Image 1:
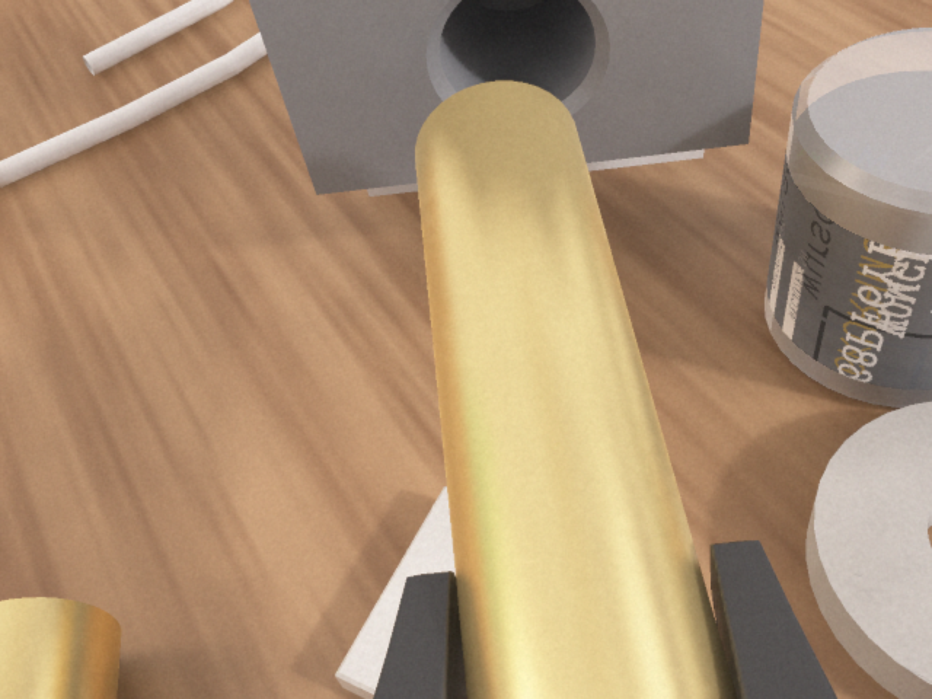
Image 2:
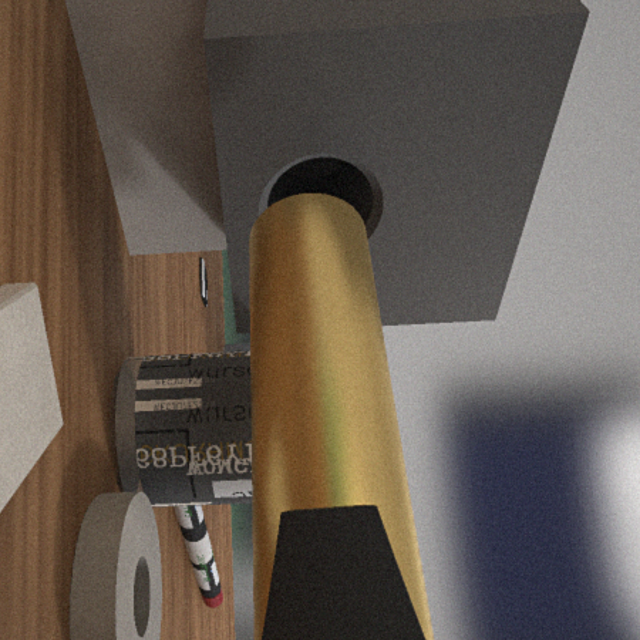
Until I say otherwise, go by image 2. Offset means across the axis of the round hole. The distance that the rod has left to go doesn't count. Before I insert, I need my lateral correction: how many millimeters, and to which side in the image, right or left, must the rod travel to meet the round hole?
3.6 mm, right
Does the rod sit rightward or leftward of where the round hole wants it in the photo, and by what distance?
Leftward, 3.6 mm
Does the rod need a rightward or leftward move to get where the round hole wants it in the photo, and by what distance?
Rightward, 3.6 mm
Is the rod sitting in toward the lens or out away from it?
in
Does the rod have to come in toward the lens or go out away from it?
out
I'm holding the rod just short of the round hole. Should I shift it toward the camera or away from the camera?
I should shift it away from the camera.
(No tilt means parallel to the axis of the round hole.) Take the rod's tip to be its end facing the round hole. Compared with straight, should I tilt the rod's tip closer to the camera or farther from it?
Farther from the camera.
